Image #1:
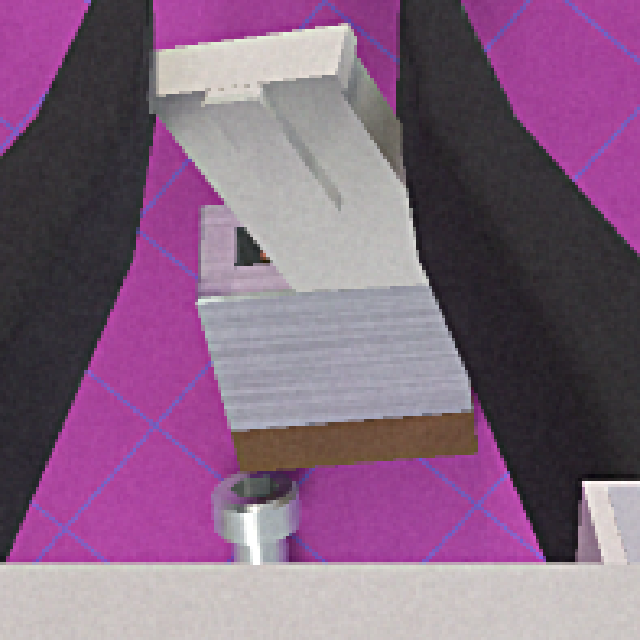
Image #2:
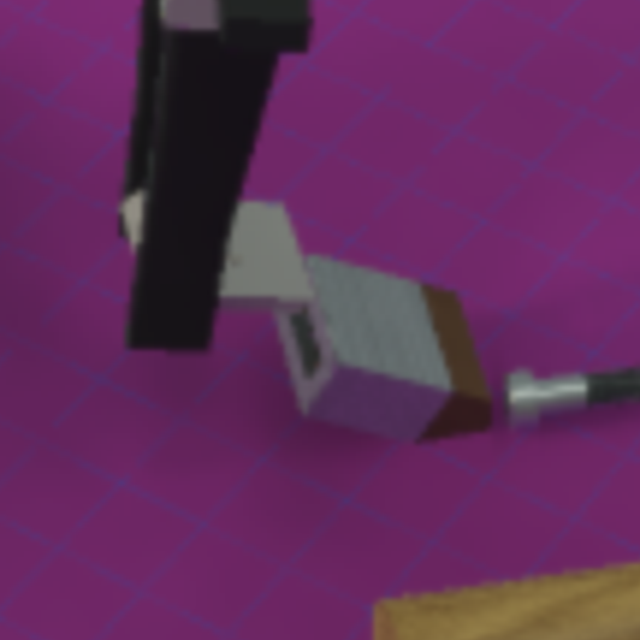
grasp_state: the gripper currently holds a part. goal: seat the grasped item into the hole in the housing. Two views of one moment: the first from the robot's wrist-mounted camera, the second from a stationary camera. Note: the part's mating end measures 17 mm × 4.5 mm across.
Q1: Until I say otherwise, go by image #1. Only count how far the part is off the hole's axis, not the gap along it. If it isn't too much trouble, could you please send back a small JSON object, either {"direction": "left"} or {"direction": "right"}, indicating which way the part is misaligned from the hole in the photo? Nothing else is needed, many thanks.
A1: {"direction": "right"}

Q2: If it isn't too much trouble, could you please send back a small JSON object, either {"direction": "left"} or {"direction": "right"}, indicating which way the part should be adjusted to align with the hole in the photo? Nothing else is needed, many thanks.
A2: {"direction": "left"}

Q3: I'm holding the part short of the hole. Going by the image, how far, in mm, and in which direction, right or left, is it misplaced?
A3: 5.2 mm, right

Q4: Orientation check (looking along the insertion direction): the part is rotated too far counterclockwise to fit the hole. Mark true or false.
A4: False

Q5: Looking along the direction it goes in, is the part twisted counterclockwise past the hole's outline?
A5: No.

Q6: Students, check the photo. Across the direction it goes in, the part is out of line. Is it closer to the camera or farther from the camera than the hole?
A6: Closer

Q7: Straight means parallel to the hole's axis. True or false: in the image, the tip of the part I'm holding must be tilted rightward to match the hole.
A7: False

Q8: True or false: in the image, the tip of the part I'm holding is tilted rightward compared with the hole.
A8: True

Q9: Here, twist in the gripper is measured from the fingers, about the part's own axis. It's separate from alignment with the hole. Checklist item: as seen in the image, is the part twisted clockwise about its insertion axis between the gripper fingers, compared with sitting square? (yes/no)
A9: Yes

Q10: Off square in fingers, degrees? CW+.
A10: +14°

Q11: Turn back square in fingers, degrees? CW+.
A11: -14°
